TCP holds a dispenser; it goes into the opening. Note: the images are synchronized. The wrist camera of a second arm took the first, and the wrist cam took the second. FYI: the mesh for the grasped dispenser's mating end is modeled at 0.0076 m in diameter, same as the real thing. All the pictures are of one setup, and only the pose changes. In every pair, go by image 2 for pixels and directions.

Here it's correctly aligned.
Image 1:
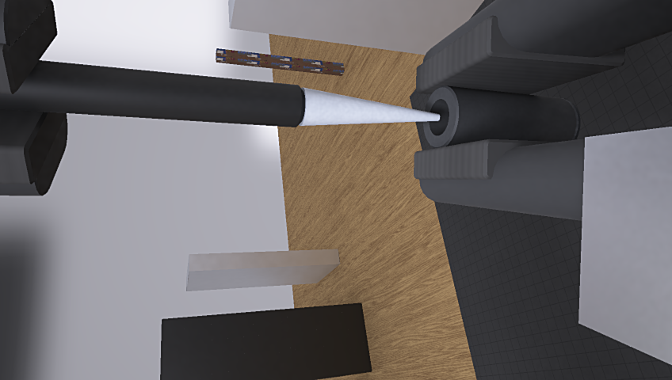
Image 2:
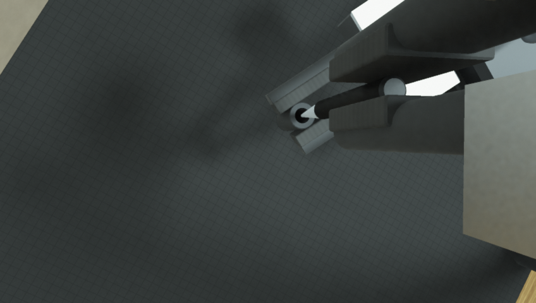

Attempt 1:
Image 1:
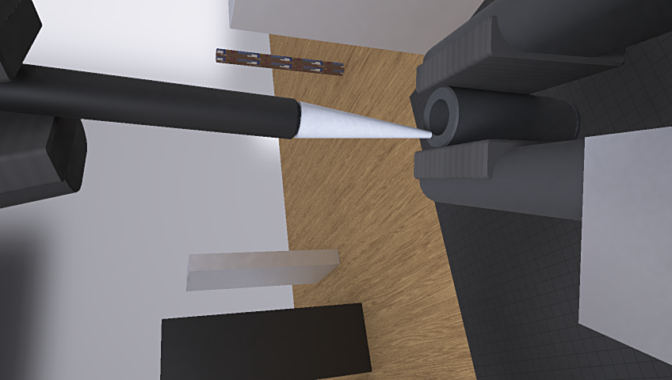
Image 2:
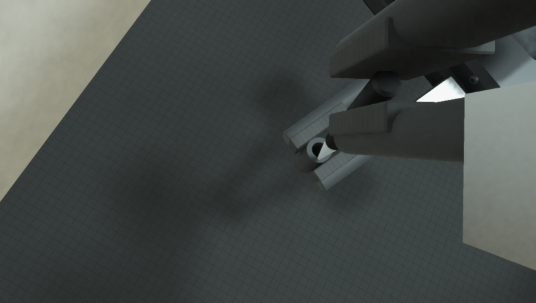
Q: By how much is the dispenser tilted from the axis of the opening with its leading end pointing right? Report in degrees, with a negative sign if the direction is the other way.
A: +1.7
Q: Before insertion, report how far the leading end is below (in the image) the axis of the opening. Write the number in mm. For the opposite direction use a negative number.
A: +5
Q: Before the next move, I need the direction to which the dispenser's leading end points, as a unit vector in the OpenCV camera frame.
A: [-0.07, 0.25, 0.97]

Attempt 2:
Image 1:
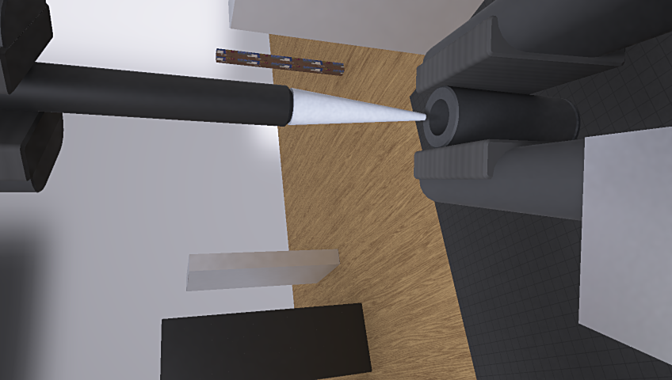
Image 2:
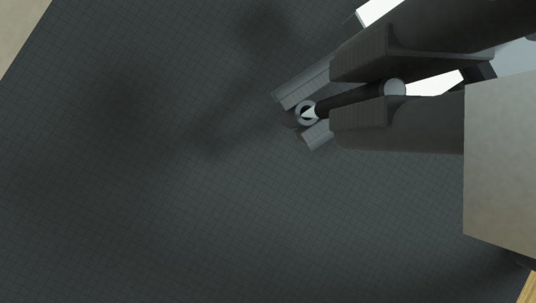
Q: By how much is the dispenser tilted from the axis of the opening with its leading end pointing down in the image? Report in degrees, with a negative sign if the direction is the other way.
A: 0.0
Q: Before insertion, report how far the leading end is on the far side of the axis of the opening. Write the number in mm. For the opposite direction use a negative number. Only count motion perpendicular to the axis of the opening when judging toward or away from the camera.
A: -3
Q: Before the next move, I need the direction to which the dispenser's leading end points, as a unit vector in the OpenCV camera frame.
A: [-0.18, -0.02, 0.98]

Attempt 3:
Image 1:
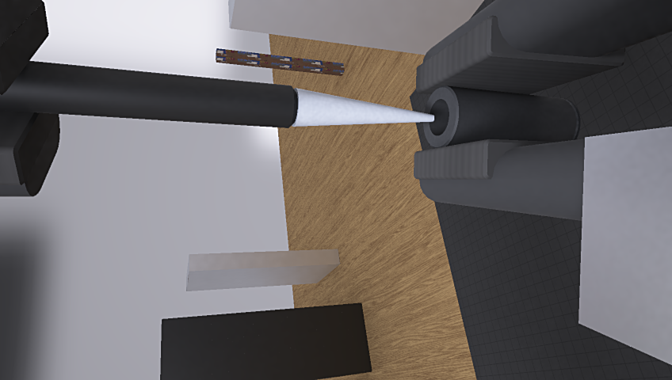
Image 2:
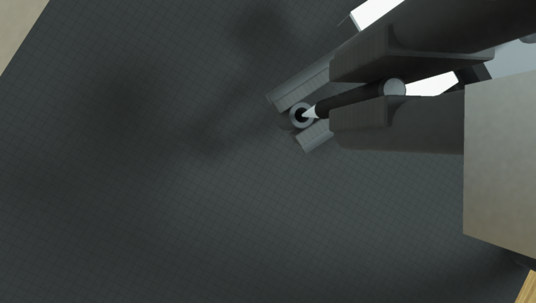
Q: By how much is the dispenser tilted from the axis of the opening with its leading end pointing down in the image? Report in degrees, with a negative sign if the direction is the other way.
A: 0.0
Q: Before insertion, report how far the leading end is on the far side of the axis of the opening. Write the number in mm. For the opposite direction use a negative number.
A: 0
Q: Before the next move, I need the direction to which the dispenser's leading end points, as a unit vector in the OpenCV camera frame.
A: [-0.18, -0.03, 0.98]

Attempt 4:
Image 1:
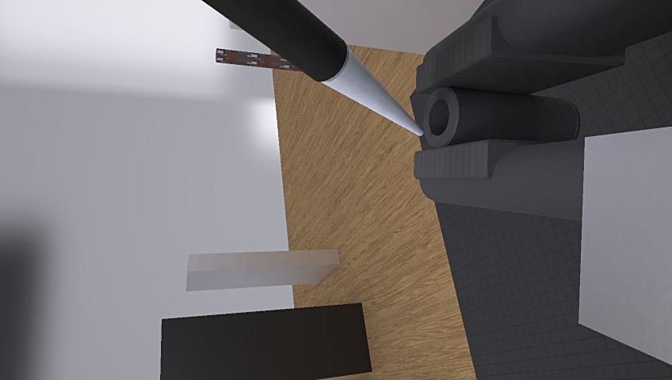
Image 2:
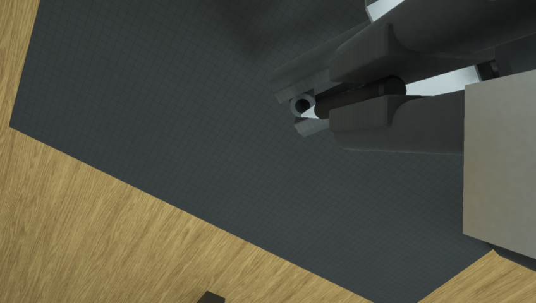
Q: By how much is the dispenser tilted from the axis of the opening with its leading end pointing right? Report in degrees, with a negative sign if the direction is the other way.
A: -16.2
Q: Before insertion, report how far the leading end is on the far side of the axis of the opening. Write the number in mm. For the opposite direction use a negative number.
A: +4
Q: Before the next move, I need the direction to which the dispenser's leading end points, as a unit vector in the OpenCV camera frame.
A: [-0.18, -0.02, 0.98]

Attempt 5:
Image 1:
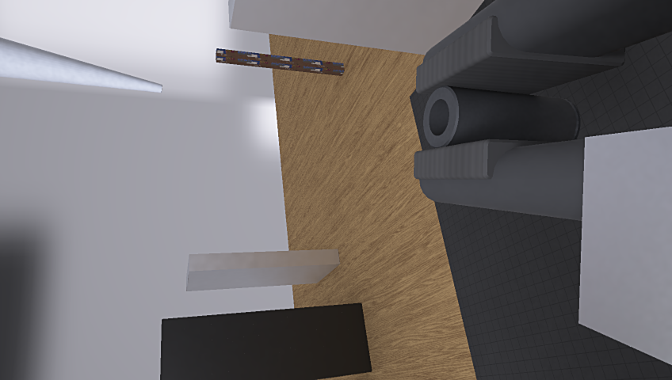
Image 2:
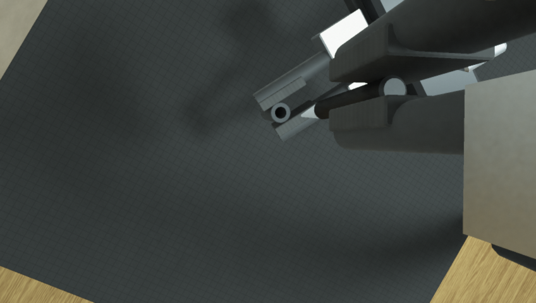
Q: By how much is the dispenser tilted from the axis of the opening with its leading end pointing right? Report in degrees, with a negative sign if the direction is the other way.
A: +2.5
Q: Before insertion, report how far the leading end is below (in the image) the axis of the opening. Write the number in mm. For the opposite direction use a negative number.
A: 0
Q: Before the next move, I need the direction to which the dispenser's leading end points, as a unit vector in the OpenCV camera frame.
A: [-0.18, -0.02, 0.98]
